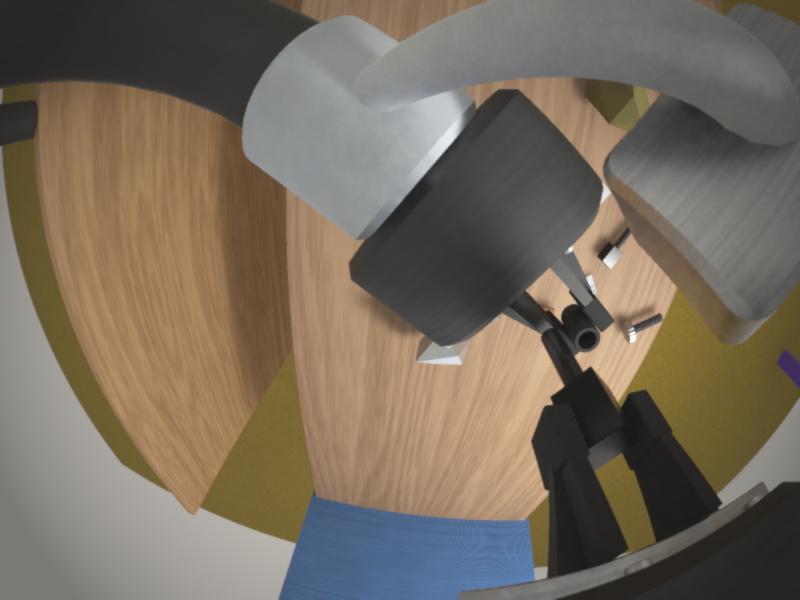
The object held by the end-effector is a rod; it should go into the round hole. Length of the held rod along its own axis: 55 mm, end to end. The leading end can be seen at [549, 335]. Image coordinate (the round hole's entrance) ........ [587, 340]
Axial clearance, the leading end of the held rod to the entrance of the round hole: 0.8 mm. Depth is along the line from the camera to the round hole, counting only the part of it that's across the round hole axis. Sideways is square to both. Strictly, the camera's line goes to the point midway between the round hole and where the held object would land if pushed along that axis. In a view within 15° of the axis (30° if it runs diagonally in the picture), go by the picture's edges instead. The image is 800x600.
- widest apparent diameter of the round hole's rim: 20 px
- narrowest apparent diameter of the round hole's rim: 16 px
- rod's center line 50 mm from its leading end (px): [602, 436]
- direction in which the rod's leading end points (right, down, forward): [0.03, -0.49, 0.87]
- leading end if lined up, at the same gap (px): [588, 341]
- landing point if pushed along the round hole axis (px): [549, 334]
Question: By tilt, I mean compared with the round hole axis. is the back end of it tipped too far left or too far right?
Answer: right
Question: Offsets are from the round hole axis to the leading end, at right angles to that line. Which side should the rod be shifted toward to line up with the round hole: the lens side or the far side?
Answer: the far side
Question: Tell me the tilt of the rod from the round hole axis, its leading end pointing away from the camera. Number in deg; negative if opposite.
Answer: -12
